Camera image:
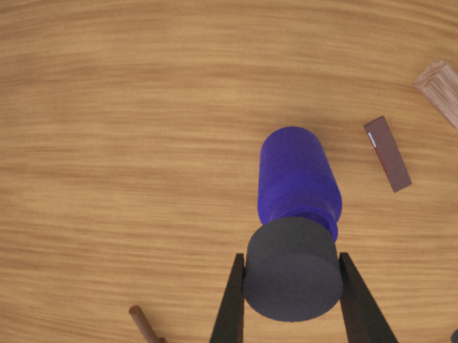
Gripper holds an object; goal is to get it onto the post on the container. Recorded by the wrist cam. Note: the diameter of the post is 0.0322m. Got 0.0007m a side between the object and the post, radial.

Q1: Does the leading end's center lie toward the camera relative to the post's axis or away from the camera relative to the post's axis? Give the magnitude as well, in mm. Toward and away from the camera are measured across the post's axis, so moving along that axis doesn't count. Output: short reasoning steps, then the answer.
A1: Leading end at [291, 253], post at [304, 235]
Gap along the axis ≈ 17.9 mm
Pushed straight on, it lands at [289, 229]
Its miss has a component of 8.3 px toward the camera
Scale that way ≈ 1.76 px/mm
Offset = 8.3 / 1.76 = 4.7 mm
=> Toward, 4.7 mm
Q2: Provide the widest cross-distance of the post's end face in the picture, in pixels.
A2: 65 px
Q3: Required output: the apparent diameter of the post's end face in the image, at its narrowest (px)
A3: 53 px
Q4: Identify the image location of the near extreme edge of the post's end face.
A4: [301, 208]
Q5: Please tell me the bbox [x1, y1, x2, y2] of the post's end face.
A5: [271, 207, 336, 261]
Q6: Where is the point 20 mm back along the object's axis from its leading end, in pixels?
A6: [292, 287]
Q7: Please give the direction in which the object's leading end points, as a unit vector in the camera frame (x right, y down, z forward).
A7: [-0.01, -0.55, 0.83]
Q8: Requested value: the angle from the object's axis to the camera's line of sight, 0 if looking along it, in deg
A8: 40 degrees
